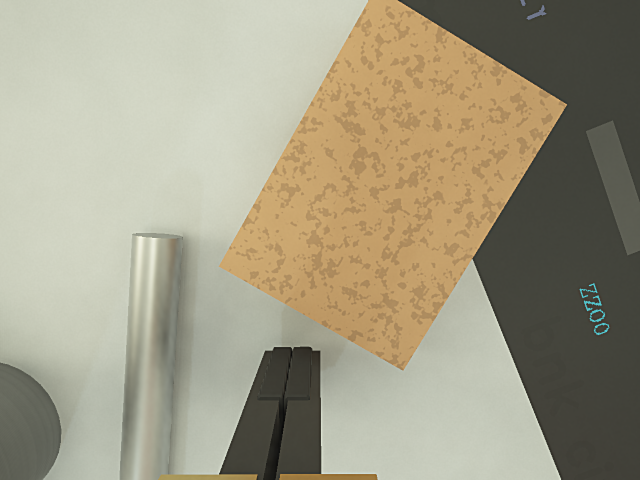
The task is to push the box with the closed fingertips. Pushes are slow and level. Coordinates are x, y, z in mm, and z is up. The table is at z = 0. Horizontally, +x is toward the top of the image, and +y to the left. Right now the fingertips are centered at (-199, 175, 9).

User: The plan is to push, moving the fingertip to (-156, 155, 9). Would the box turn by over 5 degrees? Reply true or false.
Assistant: false

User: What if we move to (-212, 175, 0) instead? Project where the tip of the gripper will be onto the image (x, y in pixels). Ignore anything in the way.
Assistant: (294, 400)

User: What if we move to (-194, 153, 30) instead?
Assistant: (353, 391)
